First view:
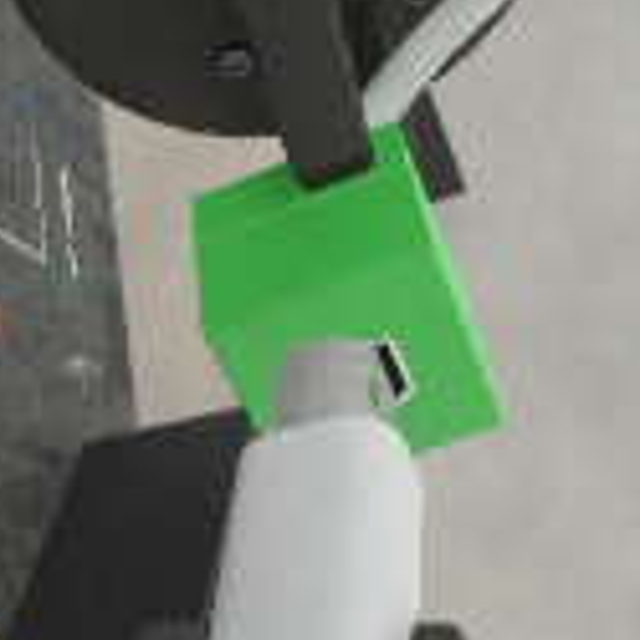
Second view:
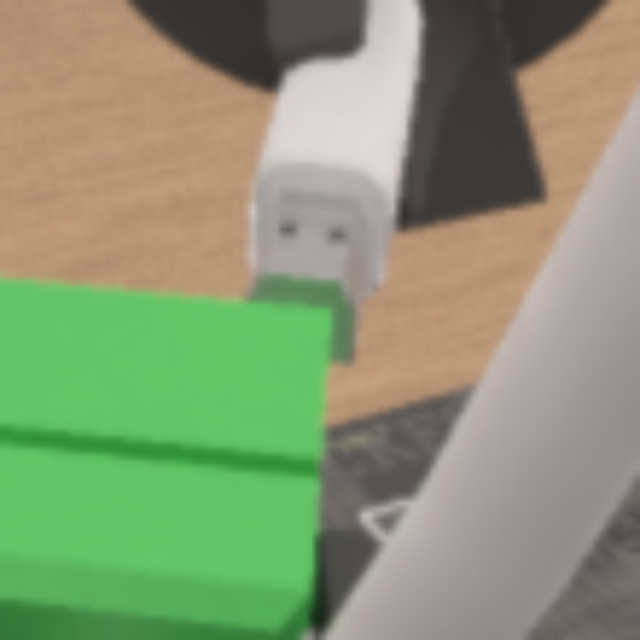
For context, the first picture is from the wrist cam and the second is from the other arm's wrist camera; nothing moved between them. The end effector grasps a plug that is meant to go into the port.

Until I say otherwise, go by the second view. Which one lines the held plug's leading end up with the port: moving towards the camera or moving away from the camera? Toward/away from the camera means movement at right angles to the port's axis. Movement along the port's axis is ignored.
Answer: away
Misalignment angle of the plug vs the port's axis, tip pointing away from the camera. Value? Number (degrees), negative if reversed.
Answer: -9
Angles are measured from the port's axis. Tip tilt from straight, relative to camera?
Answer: 9° toward the camera.
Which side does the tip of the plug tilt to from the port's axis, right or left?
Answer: left
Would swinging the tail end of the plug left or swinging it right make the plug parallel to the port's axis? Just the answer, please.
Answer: left
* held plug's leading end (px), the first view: (340, 376)
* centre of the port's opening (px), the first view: (358, 380)
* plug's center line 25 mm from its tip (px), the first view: (318, 597)
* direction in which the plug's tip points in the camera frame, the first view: [0.09, -0.58, 0.81]
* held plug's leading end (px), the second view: (299, 317)
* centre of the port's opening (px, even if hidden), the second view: (153, 409)
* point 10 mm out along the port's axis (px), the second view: (171, 308)
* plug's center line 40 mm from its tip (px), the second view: (352, 80)
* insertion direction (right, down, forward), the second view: [-0.14, 0.61, -0.78]
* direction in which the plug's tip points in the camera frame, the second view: [-0.21, 0.46, -0.86]
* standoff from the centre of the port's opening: 10 mm
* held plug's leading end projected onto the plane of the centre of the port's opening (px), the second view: (290, 419)
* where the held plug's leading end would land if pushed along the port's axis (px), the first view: (327, 305)
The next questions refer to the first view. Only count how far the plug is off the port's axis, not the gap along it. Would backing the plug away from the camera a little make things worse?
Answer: No
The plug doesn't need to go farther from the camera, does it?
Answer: Yes, it does.
